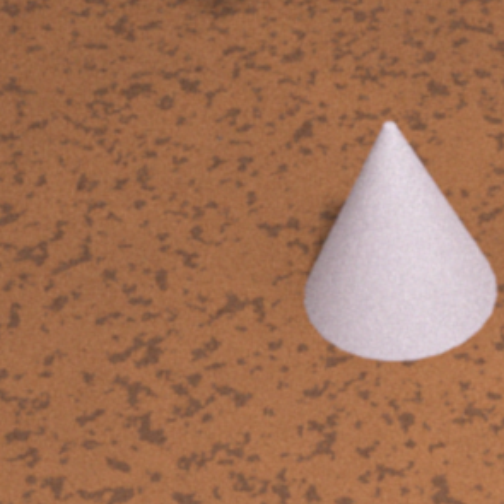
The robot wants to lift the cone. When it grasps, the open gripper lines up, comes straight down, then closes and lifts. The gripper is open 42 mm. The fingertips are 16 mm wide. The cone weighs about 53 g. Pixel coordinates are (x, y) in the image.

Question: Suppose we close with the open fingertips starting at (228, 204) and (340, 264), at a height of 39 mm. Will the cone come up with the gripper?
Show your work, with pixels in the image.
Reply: Way in: clear.
Between the pads: nothing. They close 11 mm to the side of it.
Answer: No
